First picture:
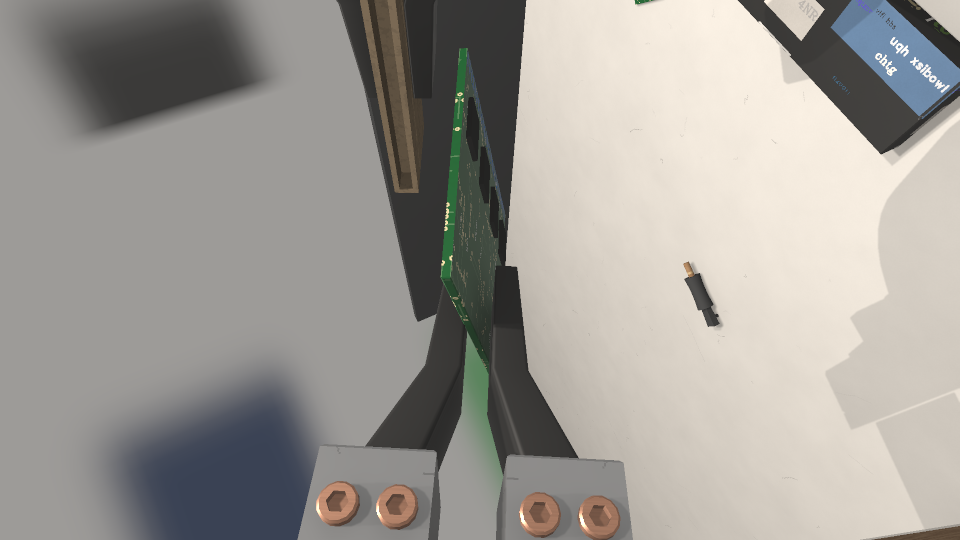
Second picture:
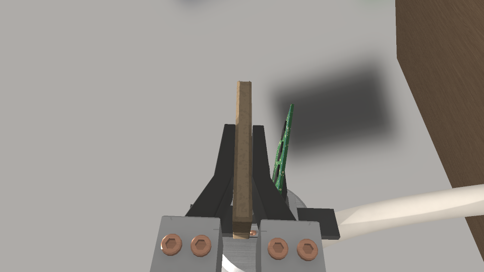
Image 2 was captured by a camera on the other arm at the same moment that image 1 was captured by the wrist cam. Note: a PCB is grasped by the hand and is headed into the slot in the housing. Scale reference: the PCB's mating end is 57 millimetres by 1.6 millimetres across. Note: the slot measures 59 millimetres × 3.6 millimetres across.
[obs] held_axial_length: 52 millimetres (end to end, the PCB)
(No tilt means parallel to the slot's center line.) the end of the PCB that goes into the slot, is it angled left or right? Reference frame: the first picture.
right
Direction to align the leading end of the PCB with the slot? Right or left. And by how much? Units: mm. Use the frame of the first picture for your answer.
22.0 mm left
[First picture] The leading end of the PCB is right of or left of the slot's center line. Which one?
right
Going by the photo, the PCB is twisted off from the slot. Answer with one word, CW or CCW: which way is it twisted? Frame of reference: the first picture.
CCW
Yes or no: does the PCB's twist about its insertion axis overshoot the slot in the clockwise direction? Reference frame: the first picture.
No
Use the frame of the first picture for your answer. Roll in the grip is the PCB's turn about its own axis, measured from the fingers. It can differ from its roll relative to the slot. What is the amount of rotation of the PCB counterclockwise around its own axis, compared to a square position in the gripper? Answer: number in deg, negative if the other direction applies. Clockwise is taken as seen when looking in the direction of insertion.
11
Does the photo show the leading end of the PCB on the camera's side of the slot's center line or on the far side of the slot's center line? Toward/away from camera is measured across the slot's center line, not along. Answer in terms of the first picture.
far side
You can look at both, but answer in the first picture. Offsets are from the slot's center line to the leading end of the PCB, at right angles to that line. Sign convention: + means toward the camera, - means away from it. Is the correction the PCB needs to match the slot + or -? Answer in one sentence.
The correction is +.
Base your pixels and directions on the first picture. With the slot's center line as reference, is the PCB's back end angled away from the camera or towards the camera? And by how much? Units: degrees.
1 deg away
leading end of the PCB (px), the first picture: [486, 146]
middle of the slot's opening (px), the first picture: [393, 107]
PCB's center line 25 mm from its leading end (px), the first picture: [483, 232]
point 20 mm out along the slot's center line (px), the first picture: [385, 177]
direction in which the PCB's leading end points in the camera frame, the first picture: [0.03, -0.88, 0.48]
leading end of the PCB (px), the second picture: [286, 148]
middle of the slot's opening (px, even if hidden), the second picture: [242, 168]
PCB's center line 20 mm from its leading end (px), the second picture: [279, 166]
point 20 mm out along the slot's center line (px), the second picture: [241, 185]
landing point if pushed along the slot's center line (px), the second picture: [286, 148]
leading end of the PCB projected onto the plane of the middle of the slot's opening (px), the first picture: [486, 145]
